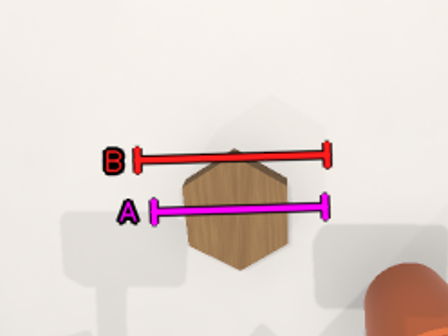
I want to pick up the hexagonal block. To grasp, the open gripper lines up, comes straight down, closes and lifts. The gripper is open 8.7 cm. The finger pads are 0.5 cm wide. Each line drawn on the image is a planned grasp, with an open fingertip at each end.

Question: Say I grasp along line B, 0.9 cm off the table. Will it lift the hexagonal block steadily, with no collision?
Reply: No
